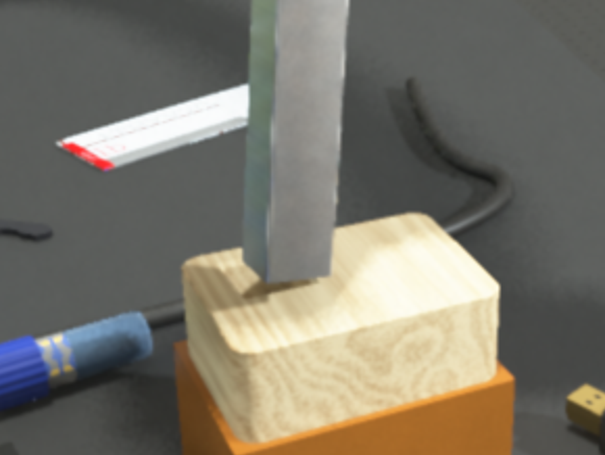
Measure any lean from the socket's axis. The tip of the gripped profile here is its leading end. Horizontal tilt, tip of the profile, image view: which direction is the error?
Left
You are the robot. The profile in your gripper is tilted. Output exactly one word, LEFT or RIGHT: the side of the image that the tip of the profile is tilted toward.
LEFT
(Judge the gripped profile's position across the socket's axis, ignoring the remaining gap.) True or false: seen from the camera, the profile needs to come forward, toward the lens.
False
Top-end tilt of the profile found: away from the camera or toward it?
The top end is tilted 9° away from the camera.
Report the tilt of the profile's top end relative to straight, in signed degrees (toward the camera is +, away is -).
-9°
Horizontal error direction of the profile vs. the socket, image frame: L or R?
R
